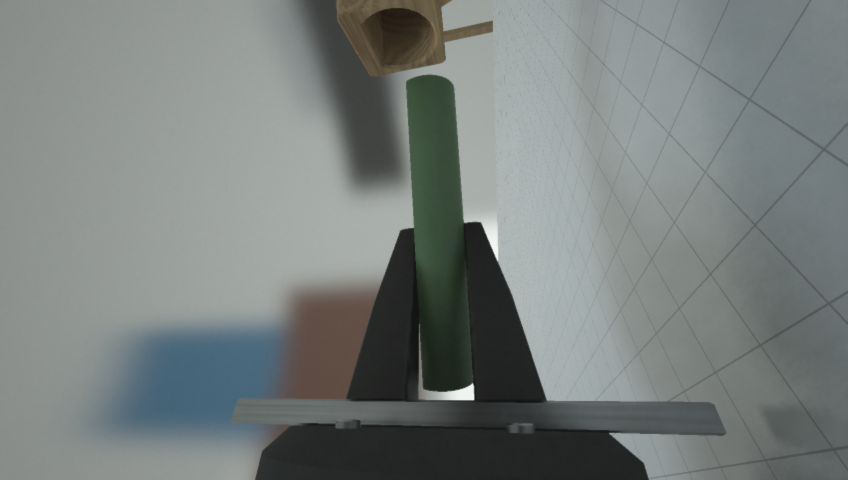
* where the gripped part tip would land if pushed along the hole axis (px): (425, 81)
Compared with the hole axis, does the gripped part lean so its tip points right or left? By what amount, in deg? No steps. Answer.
right, 1°
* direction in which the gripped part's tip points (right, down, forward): [-0.06, -0.99, 0.09]
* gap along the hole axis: 4 mm
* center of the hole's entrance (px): (397, 42)
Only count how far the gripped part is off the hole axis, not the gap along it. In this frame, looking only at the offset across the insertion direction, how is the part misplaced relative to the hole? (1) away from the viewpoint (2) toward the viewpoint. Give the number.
1
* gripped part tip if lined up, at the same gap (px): (398, 56)
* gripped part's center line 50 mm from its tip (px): (435, 226)
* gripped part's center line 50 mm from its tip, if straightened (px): (437, 226)
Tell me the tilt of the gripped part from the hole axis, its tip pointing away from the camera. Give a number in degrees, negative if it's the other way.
0
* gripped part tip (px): (426, 92)
